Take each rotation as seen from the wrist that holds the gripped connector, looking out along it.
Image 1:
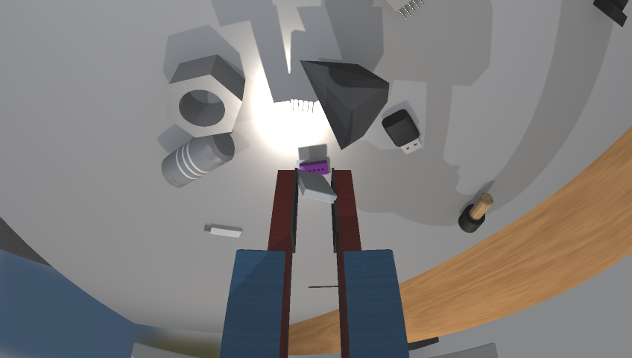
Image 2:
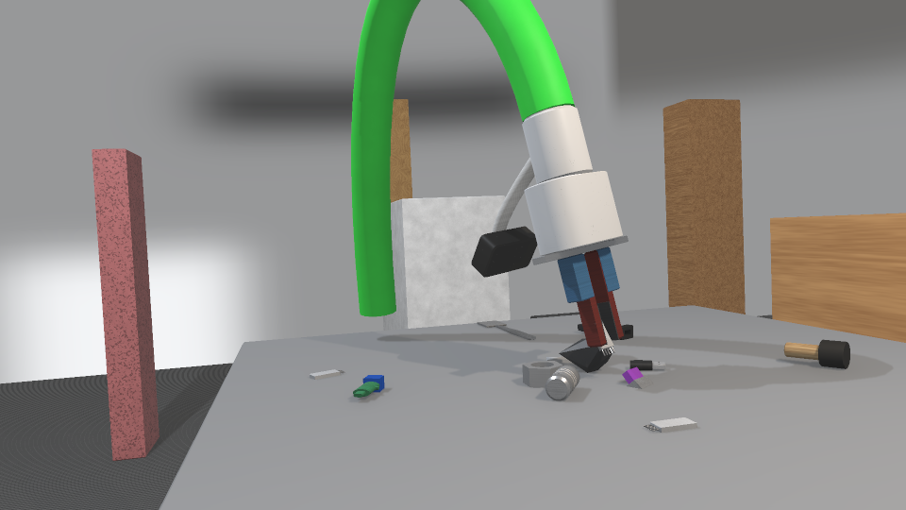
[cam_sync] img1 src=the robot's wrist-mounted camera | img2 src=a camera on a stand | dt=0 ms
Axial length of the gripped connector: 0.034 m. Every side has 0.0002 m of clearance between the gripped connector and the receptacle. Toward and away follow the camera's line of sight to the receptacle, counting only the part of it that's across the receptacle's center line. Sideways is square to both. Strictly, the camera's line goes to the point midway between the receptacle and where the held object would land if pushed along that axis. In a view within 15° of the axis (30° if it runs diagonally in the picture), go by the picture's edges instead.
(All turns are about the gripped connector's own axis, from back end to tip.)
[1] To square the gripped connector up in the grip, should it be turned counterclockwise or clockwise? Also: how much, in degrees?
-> 18 degrees counterclockwise

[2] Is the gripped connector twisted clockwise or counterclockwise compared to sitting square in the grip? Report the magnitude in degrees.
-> 18 degrees clockwise
